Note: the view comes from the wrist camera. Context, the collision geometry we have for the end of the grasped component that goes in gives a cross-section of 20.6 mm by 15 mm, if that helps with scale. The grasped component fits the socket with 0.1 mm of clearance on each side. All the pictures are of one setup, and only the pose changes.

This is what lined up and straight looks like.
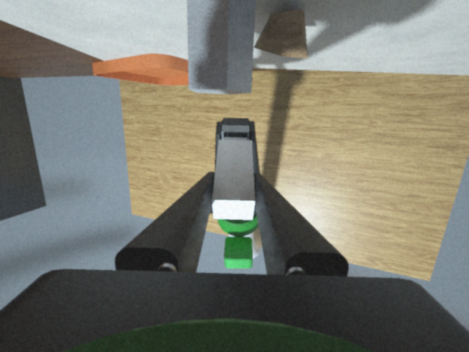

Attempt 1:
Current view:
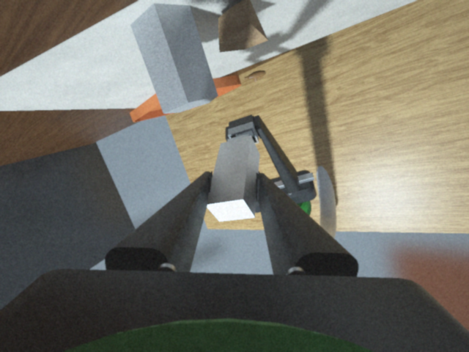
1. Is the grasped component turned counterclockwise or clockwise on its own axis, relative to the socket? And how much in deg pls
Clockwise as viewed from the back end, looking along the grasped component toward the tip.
counterclockwise, 2 deg

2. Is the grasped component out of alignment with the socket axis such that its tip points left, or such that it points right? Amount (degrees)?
right, 6 deg

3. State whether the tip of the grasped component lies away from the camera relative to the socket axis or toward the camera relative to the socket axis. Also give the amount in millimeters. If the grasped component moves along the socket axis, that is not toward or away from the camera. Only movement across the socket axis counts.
toward, 6.2 mm

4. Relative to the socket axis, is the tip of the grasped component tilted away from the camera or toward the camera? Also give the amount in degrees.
toward, 3 deg

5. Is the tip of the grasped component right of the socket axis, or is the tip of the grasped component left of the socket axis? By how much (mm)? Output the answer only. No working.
left, 2.0 mm
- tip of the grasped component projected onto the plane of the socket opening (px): (241, 134)

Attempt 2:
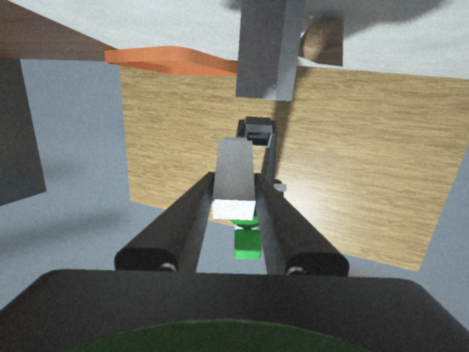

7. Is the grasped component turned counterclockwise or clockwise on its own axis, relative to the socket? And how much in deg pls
counterclockwise, 1 deg

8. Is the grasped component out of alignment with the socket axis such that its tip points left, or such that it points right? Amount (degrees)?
0 deg

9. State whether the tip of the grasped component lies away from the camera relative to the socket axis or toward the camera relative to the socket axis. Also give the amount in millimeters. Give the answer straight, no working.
toward, 4.6 mm

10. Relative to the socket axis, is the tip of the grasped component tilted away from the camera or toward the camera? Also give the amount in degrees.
away, 3 deg

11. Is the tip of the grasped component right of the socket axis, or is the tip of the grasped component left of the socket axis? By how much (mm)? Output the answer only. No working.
left, 21.4 mm
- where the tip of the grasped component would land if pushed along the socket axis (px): (235, 136)

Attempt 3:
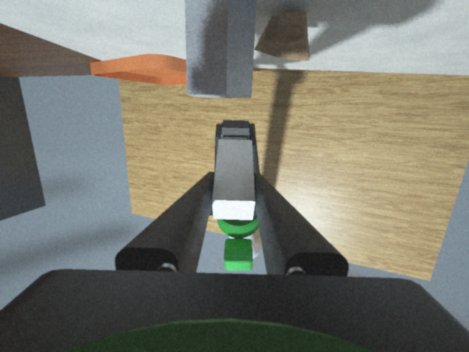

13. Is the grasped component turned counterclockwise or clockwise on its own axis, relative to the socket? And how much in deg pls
0 deg

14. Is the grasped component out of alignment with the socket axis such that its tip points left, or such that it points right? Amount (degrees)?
0 deg

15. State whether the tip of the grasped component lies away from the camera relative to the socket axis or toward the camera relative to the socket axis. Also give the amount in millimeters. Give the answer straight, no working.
0.0 mm

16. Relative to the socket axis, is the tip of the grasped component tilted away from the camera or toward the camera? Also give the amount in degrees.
0 deg

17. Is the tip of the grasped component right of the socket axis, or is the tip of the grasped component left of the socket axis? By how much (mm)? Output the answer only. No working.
0.0 mm
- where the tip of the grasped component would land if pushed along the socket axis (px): (235, 143)

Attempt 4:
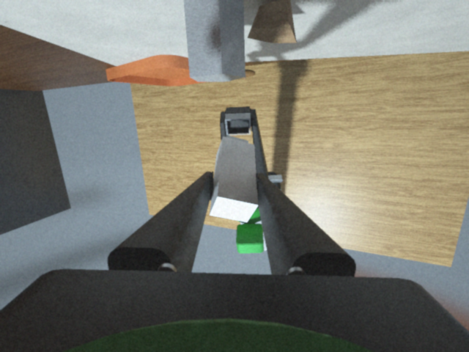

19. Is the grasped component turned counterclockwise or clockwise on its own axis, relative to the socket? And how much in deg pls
clockwise, 21 deg

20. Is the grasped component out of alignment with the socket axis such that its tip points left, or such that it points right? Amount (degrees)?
0 deg

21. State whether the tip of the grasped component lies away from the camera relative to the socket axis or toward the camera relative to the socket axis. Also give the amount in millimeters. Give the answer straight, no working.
toward, 1.4 mm

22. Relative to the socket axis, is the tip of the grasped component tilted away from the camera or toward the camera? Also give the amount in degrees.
0 deg

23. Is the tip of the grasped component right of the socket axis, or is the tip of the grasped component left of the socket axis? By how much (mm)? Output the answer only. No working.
left, 2.6 mm
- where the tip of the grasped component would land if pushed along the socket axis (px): (235, 126)

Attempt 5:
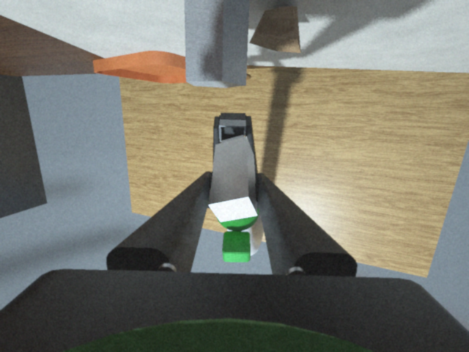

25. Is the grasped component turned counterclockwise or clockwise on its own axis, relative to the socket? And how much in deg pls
counterclockwise, 20 deg

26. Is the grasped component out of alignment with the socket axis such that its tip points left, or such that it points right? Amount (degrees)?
0 deg

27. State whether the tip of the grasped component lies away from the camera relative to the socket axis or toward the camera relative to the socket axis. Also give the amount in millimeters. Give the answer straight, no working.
0.0 mm

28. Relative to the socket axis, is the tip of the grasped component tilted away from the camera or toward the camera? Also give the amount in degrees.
0 deg

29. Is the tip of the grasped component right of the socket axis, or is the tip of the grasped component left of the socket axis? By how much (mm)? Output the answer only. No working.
right, 3.0 mm
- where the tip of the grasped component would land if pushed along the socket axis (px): (235, 134)

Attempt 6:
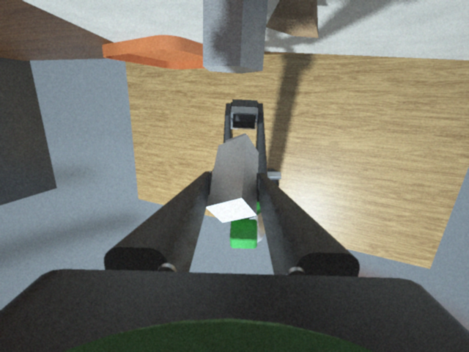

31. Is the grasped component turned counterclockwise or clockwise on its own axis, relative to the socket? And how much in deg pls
counterclockwise, 30 deg

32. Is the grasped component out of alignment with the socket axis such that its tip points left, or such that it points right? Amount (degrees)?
right, 3 deg

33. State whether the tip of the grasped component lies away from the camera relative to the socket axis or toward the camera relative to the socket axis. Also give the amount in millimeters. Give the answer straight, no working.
away, 5.8 mm

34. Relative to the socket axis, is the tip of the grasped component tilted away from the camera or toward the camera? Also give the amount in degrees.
0 deg

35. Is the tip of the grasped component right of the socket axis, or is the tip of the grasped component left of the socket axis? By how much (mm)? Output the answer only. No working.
left, 3.6 mm
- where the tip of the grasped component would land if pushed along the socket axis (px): (240, 126)

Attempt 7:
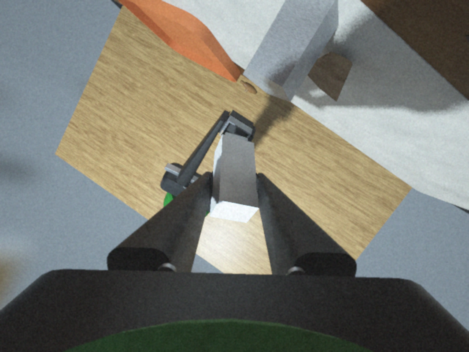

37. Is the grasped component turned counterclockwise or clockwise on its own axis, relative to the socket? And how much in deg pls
counterclockwise, 10 deg

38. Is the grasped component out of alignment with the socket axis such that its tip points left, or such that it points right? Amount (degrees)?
left, 11 deg

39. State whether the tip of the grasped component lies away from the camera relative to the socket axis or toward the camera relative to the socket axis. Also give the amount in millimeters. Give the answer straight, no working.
toward, 2.8 mm

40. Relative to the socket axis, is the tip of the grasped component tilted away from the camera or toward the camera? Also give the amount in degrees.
toward, 7 deg

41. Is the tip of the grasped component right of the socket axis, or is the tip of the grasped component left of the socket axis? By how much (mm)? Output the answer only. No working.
right, 0.7 mm
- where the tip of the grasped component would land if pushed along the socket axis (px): (236, 132)
